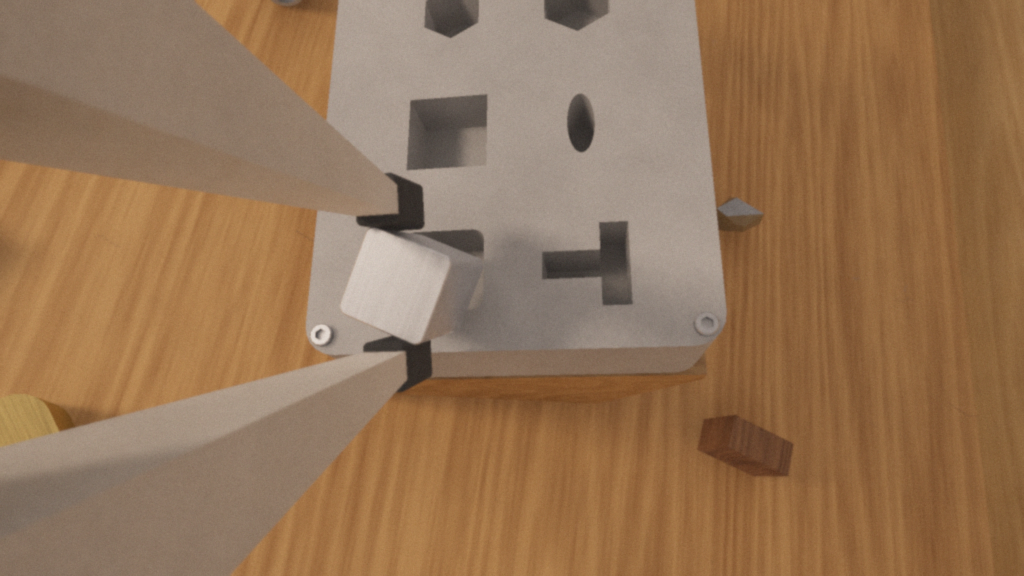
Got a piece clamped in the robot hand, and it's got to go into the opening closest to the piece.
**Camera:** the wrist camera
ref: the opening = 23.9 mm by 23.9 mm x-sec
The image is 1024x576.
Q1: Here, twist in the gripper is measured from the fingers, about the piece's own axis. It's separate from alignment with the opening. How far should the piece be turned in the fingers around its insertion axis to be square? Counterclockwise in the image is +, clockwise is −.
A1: 25°
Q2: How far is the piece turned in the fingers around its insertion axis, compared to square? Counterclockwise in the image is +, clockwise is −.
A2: -25°
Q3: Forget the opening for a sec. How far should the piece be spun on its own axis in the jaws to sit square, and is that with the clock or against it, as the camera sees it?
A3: 25 degrees against the clock
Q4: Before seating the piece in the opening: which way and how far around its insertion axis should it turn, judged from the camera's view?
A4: counterclockwise 25°
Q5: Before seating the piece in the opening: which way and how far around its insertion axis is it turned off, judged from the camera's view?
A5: clockwise 25°
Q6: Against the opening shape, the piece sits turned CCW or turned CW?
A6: CW
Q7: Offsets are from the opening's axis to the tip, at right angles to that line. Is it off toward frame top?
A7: No
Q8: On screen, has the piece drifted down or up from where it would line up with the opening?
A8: Down
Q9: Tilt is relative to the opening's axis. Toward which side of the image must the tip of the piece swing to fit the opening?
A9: Left
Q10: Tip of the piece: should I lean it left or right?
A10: Left.
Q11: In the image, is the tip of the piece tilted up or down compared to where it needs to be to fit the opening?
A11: up
